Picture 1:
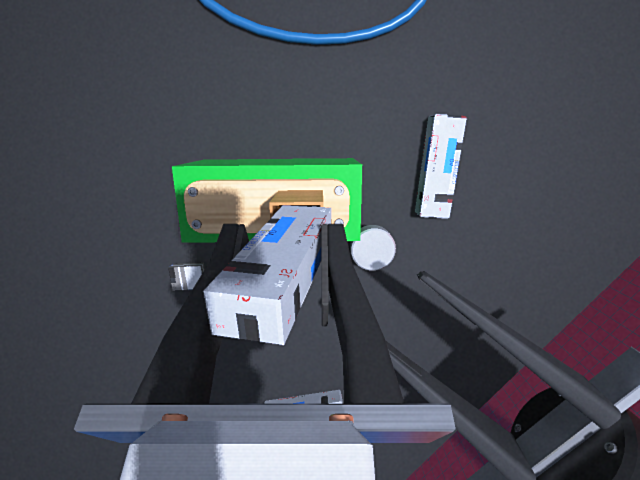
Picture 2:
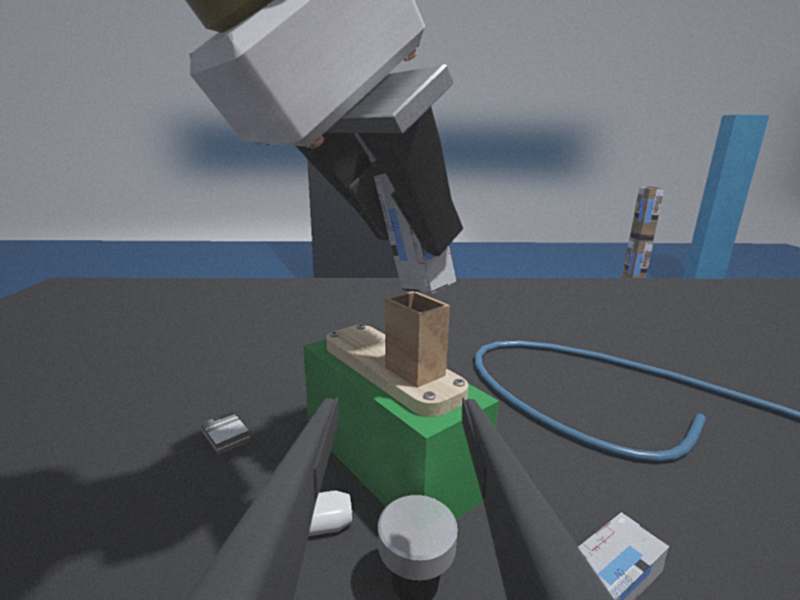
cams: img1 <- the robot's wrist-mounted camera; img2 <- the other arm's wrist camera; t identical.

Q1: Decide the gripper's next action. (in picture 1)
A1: Swing the held block's rear end 12° right and 8° up in the image, pivoting on its tip. Shift the held block 5.3 mm left and 2.1 mm down in the image. Then slide it straight in.
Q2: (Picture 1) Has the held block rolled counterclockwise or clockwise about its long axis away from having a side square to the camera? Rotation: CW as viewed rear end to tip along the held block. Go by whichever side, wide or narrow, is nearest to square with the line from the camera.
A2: Counterclockwise
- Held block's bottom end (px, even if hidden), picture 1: [308, 220]
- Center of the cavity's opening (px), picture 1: [297, 221]
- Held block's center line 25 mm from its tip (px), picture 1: [291, 246]
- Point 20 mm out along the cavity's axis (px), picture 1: [293, 233]
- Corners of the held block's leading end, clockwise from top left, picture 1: [286, 206], [329, 208], [329, 235], [288, 232]
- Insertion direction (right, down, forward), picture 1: [0.00, -0.29, 0.96]
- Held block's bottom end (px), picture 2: [429, 287]
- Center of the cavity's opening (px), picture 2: [416, 301]
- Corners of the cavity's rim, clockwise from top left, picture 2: [389, 298], [414, 292], [445, 305], [420, 312]
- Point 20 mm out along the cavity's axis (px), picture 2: [418, 258]
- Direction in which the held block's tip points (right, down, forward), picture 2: [0.24, 0.94, 0.26]
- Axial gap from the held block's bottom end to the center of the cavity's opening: 7.7 mm
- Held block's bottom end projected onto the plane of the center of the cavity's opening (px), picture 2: [428, 304]
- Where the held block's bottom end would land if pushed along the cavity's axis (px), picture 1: [308, 216]
